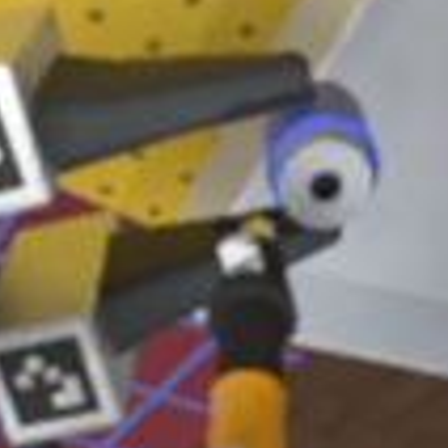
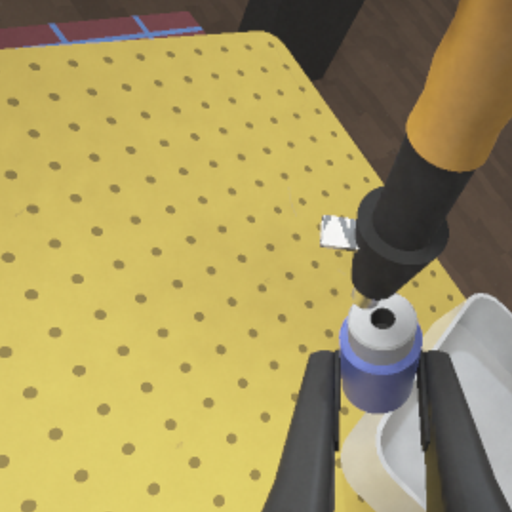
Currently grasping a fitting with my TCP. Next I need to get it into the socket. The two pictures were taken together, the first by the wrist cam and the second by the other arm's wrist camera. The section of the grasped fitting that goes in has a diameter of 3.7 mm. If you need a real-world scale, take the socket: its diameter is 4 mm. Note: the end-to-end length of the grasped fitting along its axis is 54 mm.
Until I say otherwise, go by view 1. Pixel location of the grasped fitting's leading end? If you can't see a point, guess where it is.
[256, 231]

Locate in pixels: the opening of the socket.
[326, 186]

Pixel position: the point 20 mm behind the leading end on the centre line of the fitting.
[250, 347]

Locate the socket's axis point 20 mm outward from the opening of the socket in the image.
[337, 246]

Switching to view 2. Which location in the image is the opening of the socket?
[382, 318]

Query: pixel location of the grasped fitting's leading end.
[365, 297]

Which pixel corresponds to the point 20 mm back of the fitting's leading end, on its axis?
[417, 196]

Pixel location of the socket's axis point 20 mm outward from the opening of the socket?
[389, 238]

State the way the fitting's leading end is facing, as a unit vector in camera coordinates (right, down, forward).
[-0.22, 0.41, 0.88]

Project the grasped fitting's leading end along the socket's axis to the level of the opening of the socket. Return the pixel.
[363, 364]

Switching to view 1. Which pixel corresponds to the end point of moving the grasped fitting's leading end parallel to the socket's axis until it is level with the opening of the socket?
[255, 177]

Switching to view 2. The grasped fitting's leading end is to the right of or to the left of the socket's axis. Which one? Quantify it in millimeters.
2.7 mm left

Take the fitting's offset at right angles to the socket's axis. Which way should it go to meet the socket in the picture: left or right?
Right

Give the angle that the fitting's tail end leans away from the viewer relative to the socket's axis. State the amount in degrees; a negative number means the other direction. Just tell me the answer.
-5

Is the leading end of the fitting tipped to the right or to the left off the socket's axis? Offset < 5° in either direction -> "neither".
Left

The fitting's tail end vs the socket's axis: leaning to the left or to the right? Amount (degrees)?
13° right

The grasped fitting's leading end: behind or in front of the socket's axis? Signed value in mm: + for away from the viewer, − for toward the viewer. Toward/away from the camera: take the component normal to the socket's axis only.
-8.6

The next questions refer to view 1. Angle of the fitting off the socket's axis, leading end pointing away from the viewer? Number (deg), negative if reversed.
-13

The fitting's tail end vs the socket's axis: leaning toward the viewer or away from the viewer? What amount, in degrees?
13° away
